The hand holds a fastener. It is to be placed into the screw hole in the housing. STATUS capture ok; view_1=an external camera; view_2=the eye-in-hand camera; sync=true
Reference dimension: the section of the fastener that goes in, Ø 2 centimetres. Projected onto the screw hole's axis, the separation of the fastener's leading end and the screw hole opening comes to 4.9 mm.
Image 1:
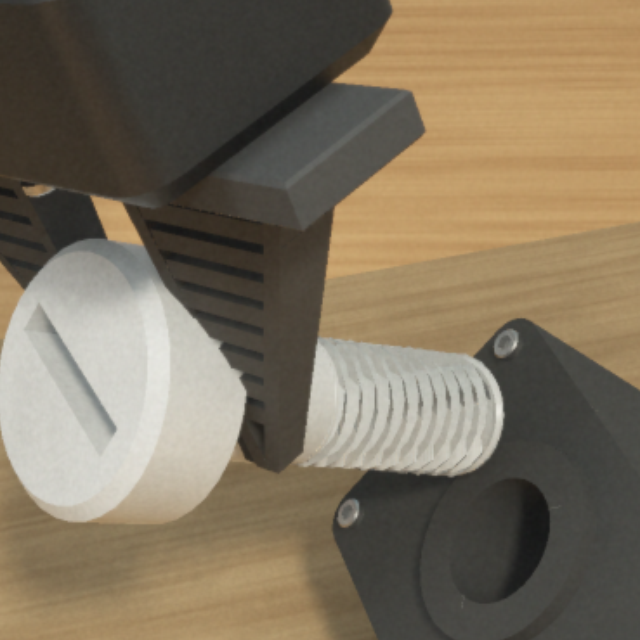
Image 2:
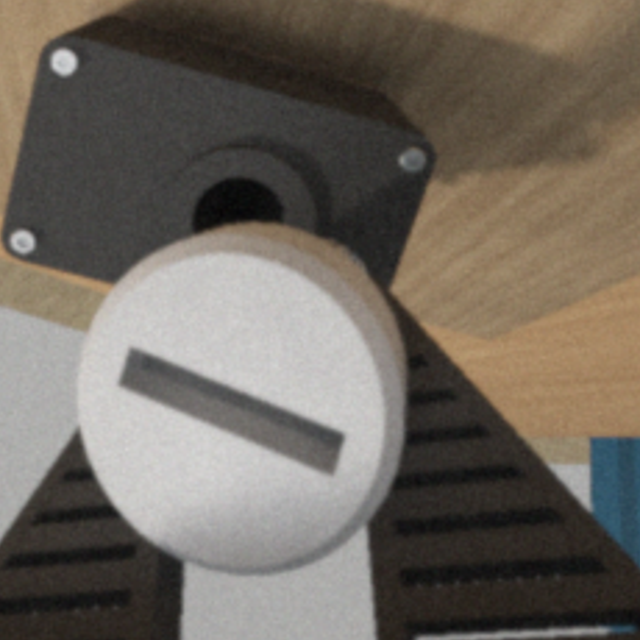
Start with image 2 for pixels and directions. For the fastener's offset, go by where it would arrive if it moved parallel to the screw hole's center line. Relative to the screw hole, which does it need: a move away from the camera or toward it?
toward
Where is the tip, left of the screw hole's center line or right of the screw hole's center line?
right
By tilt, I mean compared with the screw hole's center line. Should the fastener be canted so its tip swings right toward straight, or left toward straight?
Left
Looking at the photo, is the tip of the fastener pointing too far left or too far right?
It's pointing too far right.
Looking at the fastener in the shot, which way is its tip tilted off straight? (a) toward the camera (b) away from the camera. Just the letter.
b
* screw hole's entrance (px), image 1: [498, 539]
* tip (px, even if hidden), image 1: [459, 415]
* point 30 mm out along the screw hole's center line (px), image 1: [358, 464]
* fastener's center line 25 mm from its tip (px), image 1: [349, 404]
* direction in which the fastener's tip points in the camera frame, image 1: [0.77, 0.14, 0.62]
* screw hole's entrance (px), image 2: [239, 221]
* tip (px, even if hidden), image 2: [323, 284]
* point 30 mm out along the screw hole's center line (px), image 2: [236, 283]
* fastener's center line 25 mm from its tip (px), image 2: [304, 308]
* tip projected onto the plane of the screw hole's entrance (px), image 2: [321, 274]
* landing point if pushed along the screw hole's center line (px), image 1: [480, 427]
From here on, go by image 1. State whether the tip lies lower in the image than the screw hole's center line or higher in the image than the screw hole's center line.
higher
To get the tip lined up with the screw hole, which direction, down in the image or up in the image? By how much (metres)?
0.0141 m down
